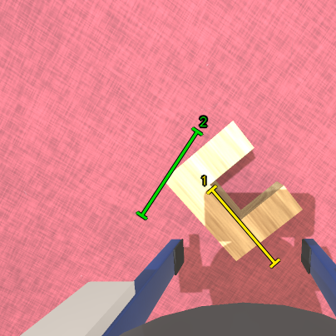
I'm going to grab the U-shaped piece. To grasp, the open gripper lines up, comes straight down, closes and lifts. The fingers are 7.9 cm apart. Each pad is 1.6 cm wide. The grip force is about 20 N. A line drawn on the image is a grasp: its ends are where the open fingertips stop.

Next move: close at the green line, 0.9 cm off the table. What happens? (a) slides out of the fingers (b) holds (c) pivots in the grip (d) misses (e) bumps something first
a
